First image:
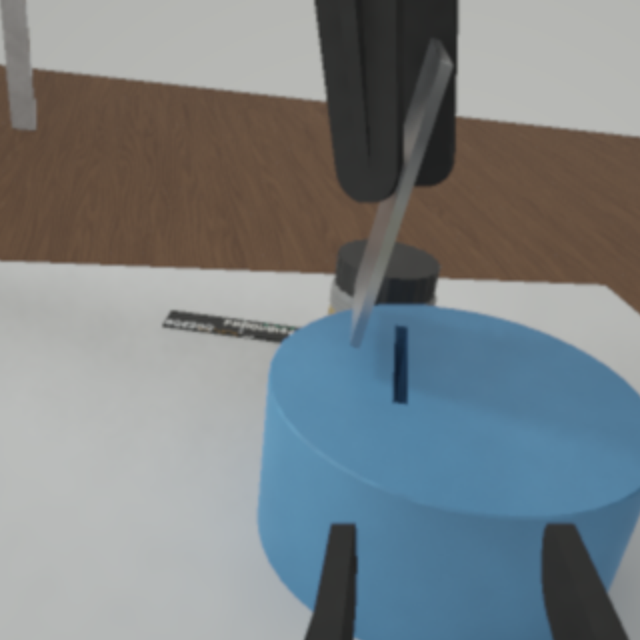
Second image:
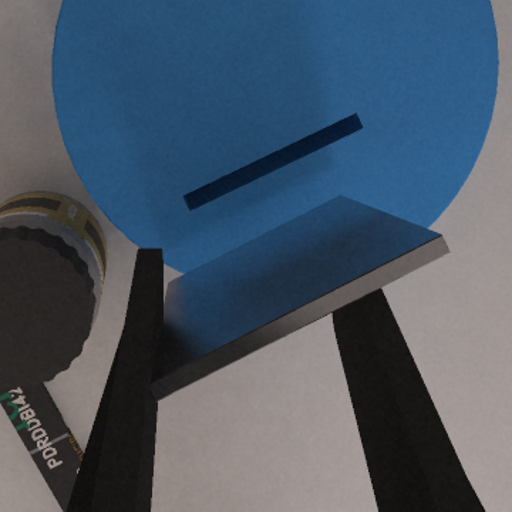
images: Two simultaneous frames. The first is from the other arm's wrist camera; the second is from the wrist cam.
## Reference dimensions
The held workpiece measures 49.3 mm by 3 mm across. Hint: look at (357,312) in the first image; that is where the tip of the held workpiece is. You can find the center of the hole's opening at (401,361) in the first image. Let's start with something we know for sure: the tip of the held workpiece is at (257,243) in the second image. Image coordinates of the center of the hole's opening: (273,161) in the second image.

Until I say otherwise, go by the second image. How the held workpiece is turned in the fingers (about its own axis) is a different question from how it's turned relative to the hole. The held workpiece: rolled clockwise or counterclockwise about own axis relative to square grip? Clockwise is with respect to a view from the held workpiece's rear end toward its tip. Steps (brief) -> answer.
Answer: Across its tip, its midline runs from (170,287) to (342,200)
Square in the fingers, that would run from (160,243) to (353,243)
So it's rolled about 27° counterclockwise
=> counterclockwise
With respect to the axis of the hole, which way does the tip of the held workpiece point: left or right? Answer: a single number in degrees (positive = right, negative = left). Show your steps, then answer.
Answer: Tip at (257,243)
50 mm back along its center line: (277,280)
If it were straight, that would be at (294,316)
The difference has a component of 17.4 px left
At about 5.24 px/mm, that's 17.4 / 5.24 = 3.3 mm
Its rear end leans asin(3.3 / 50) = 4° that way, so its tip points right
=> +4
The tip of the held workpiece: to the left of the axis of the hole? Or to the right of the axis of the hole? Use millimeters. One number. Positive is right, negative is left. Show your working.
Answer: Tip at (257,243), hole at (273,161)
Gap along the axis ≈ 8.3 mm
Pushed straight in, it lands at (252,235)
Its miss has a component of 19.9 px left
Scale that way ≈ 3.74 px/mm
Offset = 19.9 / 3.74 = 5.3 mm
=> -5.3
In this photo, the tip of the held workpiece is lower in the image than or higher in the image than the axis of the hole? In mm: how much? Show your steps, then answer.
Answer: Tip at (257,243), hole at (273,161)
Gap along the axis ≈ 8.3 mm
Pushed straight in, it lands at (252,235)
Its miss has a component of 72.9 px toward the bottom of the picture
Scale that way ≈ 3.7 px/mm
Offset = 72.9 / 3.7 = 19.7 mm
=> lower, 19.7 mm
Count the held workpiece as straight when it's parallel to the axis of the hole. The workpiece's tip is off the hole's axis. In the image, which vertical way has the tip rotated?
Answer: Down
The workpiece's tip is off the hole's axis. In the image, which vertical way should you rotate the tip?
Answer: Up
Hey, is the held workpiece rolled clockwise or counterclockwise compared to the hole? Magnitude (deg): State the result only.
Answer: counterclockwise, 1°
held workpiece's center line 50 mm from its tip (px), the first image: (406,159)
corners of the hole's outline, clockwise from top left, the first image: (395,325), (408,327), (408,405), (392,402)
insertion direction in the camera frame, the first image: [-0.16, 0.85, 0.51]
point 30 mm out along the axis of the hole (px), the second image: (295,184)
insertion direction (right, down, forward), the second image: [-0.07, -0.12, 0.99]
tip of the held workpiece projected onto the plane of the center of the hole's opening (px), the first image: (354,335)
